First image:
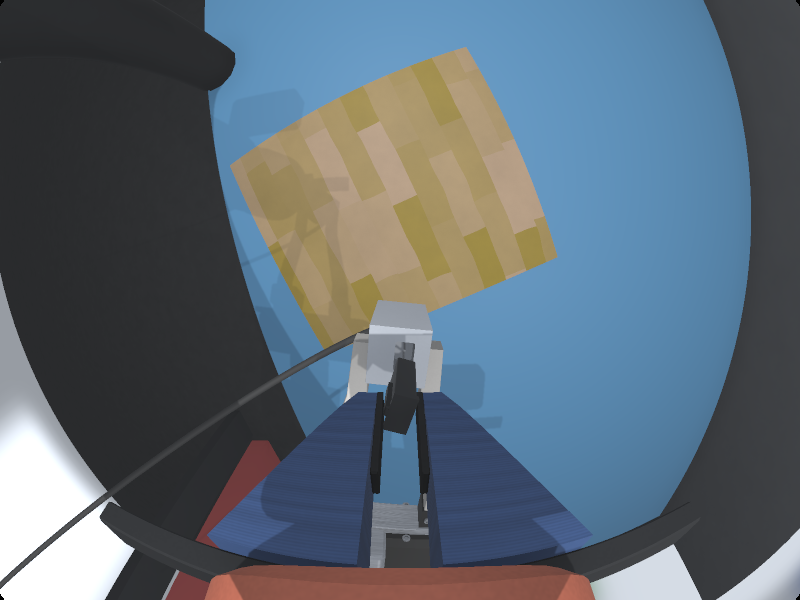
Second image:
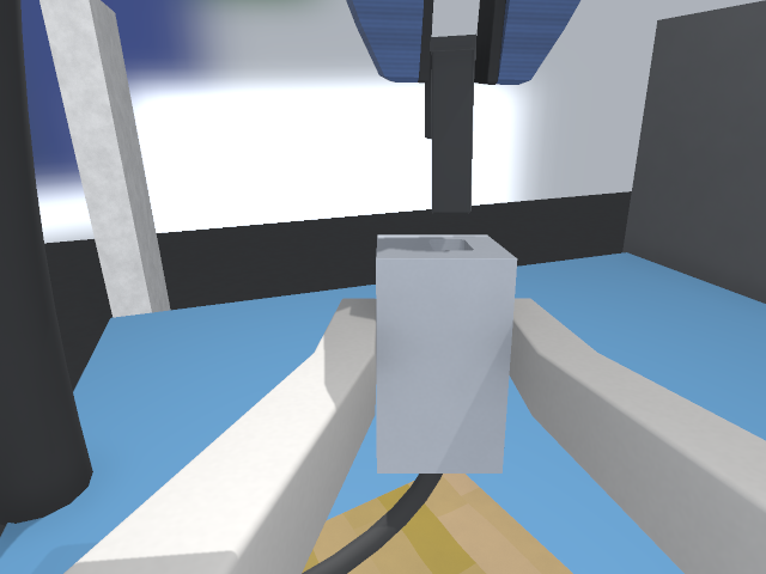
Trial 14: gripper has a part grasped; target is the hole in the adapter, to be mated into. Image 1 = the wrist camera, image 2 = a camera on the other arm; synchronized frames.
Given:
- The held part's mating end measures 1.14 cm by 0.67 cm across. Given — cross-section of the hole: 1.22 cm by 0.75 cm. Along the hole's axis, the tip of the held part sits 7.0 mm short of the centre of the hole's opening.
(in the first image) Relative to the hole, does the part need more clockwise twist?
No.
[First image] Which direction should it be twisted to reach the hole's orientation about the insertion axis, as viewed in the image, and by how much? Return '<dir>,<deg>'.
counterclockwise,10
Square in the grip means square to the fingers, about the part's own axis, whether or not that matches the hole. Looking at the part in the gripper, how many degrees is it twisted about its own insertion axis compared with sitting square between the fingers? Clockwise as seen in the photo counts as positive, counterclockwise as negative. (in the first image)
16°
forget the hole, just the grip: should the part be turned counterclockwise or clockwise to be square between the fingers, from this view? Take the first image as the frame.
counterclockwise
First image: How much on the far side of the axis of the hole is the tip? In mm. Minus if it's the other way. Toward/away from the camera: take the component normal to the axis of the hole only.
3
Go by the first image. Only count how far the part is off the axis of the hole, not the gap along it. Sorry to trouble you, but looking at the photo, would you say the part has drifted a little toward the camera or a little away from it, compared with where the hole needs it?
away
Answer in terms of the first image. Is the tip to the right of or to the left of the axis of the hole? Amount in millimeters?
1 mm left
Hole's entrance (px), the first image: (403, 357)
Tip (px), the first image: (402, 372)
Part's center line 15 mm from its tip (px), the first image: (401, 393)
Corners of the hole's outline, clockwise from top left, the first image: (395, 341), (415, 343), (411, 372), (392, 370)
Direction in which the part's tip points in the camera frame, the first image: [0.03, -0.22, 0.97]
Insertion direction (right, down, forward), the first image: [0.01, -0.22, 0.97]
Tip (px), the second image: (452, 210)
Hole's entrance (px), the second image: (449, 244)
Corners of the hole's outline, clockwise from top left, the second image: (427, 239), (464, 239), (474, 250), (433, 250)
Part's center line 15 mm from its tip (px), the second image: (453, 123)
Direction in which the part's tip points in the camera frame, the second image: [0.02, 0.97, 0.26]
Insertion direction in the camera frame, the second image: [0.00, 0.97, 0.26]
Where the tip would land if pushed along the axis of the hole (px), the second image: (450, 247)
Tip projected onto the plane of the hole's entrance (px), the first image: (402, 364)
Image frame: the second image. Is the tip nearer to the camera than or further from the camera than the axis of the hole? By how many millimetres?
3 mm nearer
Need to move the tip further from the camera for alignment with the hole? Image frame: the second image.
Yes
